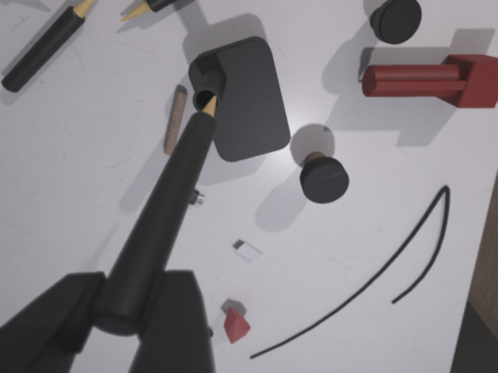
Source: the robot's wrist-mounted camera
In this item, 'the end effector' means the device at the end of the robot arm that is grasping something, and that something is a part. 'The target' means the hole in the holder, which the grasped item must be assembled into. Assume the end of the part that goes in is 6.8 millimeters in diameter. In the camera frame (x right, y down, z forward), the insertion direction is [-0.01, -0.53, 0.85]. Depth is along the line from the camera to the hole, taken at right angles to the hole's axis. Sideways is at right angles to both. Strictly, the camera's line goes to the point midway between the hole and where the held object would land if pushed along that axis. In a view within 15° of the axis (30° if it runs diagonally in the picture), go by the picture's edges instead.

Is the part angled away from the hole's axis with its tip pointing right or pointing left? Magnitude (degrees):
Right, 2 deg
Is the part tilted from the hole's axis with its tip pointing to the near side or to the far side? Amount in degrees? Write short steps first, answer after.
If it were straight, the part would be seen about 16° from end-on
It's seen about 29° from end-on
Its rear end leans 29 - 16 = 13° to the far side, so its tip points to the near side
So: Near side, 13 deg
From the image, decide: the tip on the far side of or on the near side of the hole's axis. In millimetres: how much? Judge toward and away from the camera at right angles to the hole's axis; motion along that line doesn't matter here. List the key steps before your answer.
Tip at (215, 97), hole at (206, 101)
Gap along the axis ≈ 14.2 mm
Pushed straight in, it lands at (217, 89)
Its miss has a component of 15.4 px to the near side
Scale that way ≈ 2.0 px/mm
Offset = 15.4 / 2.0 = 7.7 mm
So: Near side, 7.7 mm
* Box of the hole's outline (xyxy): [195, 90, 217, 112]
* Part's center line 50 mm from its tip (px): (183, 168)
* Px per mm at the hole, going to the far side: 2.0
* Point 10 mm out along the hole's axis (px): (204, 107)
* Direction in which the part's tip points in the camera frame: [0.12, -0.68, 0.72]
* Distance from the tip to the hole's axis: 8.2 mm
